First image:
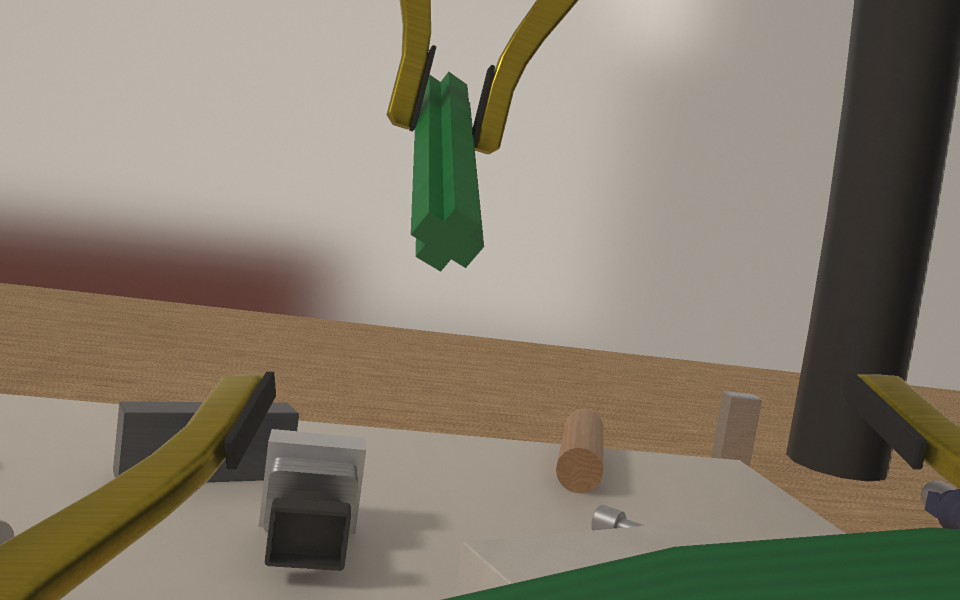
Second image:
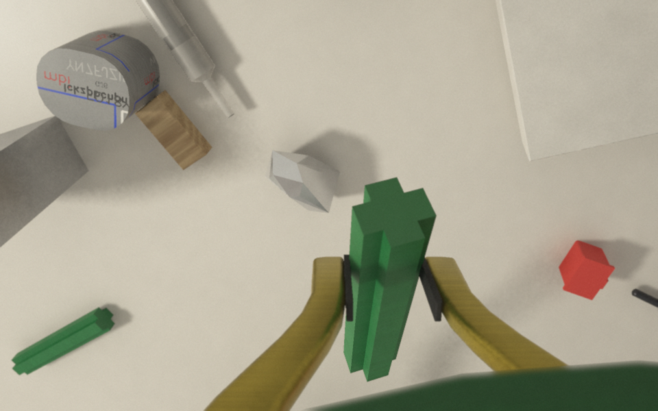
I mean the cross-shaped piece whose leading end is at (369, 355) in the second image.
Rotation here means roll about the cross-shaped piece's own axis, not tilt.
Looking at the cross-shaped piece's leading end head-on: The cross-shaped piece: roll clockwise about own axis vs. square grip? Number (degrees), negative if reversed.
+17.2

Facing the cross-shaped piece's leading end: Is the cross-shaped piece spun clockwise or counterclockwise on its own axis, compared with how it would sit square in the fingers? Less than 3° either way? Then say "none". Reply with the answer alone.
clockwise

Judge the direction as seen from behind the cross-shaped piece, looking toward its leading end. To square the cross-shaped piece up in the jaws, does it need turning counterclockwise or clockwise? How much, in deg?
17.2° clockwise

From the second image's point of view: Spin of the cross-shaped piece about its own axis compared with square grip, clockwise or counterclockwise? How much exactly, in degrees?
17.2° counterclockwise
